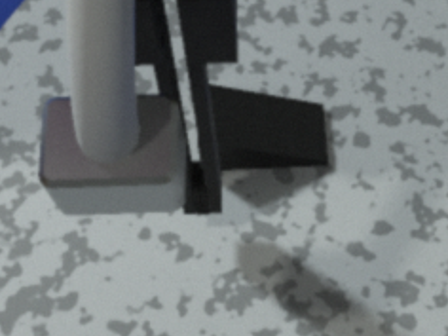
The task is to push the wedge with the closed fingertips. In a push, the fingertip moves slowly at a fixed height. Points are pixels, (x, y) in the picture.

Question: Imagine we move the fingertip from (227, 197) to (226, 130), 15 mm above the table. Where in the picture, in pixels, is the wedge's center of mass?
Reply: (247, 129)

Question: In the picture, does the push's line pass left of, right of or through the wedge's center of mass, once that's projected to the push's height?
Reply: Left of it

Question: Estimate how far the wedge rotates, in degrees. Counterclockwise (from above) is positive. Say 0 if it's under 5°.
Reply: -14
